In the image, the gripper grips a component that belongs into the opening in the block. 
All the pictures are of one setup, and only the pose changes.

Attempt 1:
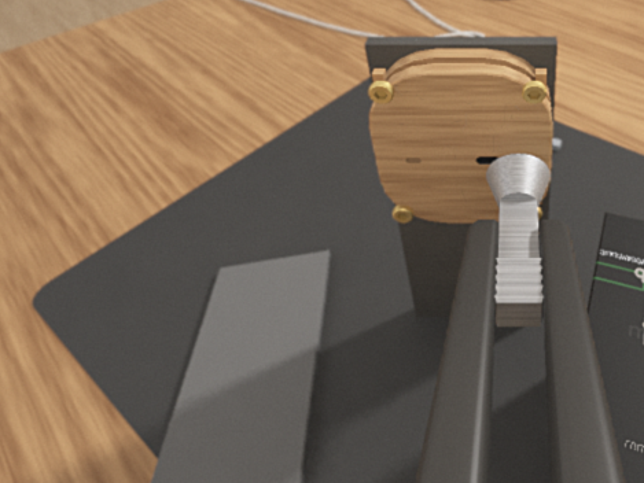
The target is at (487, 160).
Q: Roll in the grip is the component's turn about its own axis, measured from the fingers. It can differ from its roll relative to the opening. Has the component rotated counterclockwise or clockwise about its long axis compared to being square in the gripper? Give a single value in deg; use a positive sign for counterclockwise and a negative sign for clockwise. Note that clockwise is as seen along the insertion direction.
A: 0
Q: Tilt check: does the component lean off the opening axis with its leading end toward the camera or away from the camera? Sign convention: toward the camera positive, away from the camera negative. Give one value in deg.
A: 0
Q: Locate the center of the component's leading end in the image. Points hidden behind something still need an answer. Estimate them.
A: (518, 157)
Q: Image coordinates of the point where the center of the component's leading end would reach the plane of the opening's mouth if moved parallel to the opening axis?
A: (518, 154)

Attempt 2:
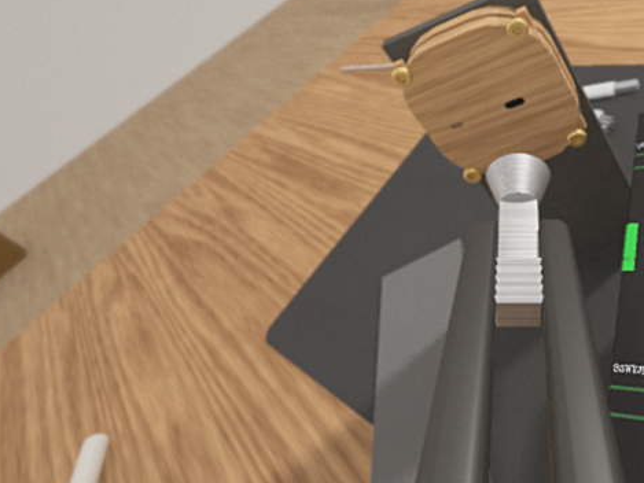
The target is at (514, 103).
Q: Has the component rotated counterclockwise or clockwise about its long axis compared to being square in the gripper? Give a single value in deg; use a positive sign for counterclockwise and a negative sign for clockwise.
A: 0
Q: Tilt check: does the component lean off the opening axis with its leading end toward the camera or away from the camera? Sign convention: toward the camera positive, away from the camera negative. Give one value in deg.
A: 0
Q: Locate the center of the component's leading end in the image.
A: (518, 157)
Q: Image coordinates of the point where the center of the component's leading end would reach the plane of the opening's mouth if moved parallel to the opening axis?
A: (517, 105)

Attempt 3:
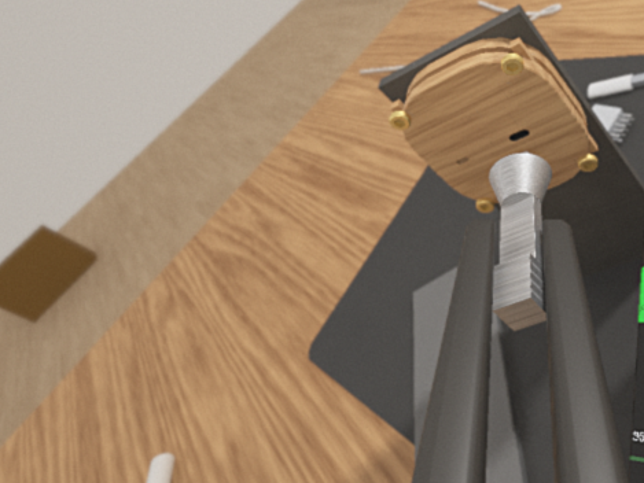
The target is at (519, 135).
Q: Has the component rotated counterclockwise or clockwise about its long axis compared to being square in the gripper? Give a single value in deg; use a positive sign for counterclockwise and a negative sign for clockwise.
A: 31
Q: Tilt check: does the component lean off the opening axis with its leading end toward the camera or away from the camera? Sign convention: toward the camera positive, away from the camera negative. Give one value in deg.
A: -3
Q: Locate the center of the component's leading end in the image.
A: (520, 157)
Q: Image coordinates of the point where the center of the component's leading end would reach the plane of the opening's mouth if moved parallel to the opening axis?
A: (519, 124)

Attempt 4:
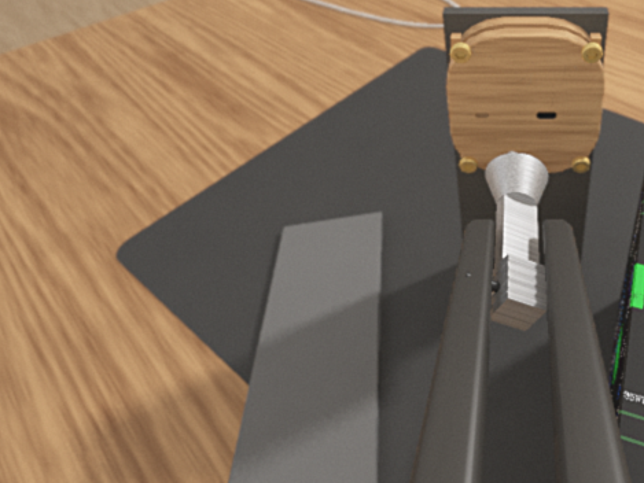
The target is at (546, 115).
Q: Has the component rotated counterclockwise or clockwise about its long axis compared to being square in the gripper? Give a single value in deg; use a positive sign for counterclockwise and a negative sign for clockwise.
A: -30
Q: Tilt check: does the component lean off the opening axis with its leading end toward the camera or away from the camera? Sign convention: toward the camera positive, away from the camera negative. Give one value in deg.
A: 0
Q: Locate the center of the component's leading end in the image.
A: (516, 156)
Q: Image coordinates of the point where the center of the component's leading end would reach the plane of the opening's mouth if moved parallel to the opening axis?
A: (516, 102)

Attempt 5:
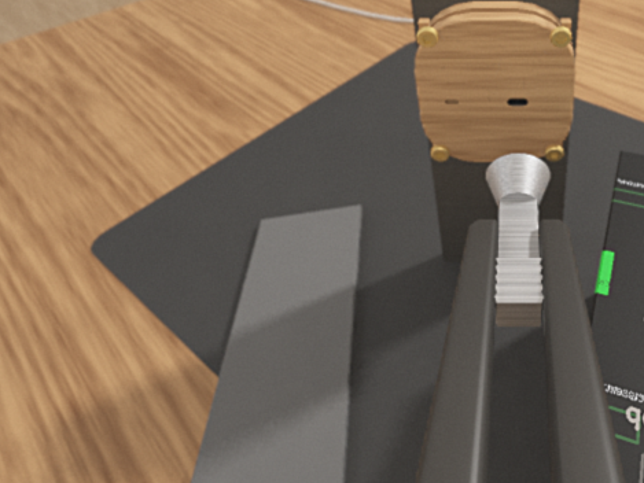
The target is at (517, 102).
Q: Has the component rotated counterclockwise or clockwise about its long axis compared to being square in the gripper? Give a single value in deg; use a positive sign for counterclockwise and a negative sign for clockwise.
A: 0
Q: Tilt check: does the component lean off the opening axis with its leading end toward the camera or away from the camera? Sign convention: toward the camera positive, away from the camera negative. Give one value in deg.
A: 0
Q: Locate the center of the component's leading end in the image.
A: (517, 157)
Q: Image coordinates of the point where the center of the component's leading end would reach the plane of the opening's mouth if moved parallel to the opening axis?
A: (517, 102)

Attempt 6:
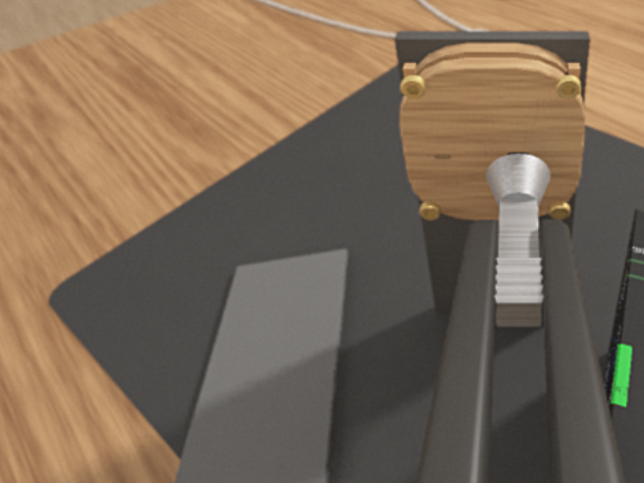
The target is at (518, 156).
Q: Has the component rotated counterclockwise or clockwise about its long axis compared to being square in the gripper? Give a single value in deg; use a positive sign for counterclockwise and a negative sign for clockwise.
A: 0
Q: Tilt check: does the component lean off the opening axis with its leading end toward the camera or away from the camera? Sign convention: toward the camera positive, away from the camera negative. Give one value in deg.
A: 0
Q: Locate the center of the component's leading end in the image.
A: (518, 157)
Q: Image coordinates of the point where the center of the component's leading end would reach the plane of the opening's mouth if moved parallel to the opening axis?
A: (518, 156)
